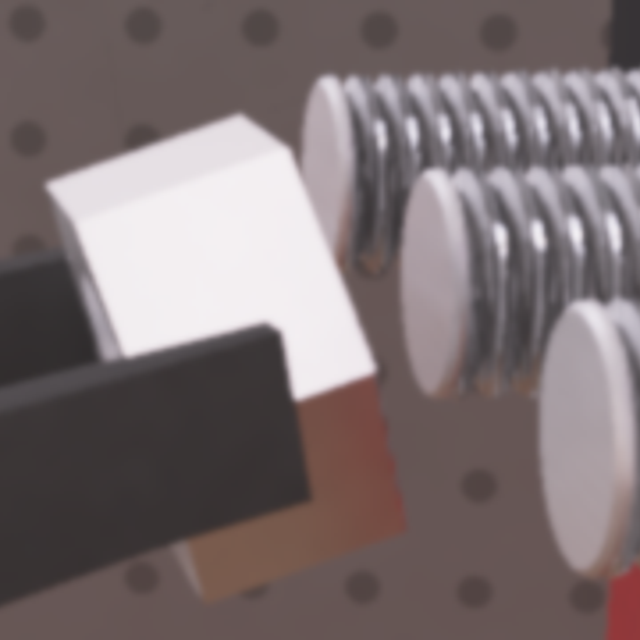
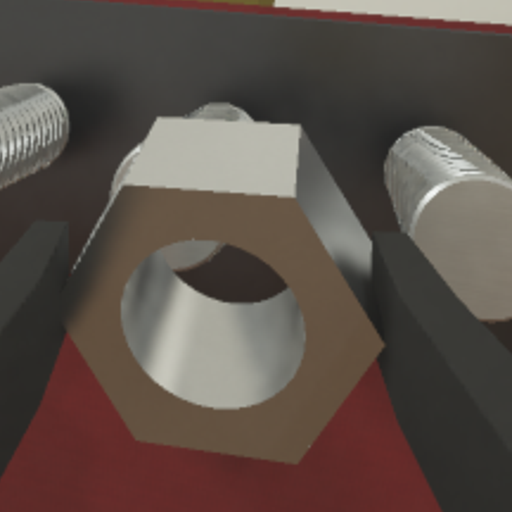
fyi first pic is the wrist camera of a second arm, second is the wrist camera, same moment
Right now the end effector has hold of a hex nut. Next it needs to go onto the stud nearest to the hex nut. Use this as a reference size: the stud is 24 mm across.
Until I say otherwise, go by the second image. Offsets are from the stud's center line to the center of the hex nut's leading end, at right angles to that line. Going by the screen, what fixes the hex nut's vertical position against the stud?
Bring it higher
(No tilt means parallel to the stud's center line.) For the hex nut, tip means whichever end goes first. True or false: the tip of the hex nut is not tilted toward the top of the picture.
False
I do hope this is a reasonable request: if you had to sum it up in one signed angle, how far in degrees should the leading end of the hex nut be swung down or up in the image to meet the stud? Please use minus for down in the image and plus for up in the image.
-17.9°
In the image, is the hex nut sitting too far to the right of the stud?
Yes
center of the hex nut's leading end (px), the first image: [324, 319]
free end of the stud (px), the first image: [426, 285]
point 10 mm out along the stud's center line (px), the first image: [329, 288]
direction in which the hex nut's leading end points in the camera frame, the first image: [0.94, -0.34, 0.04]
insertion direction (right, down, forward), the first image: [0.99, -0.04, 0.13]
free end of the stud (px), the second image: [169, 204]
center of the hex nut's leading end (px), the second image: [230, 233]
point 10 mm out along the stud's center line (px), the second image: [156, 219]
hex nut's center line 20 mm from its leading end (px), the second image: [211, 323]
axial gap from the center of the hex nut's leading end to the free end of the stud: 13.2 mm
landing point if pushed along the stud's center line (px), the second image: [241, 212]
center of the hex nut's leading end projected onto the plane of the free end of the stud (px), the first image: [458, 314]
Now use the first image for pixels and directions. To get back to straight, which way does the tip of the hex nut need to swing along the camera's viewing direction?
Away from the camera
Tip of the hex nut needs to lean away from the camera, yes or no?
Yes
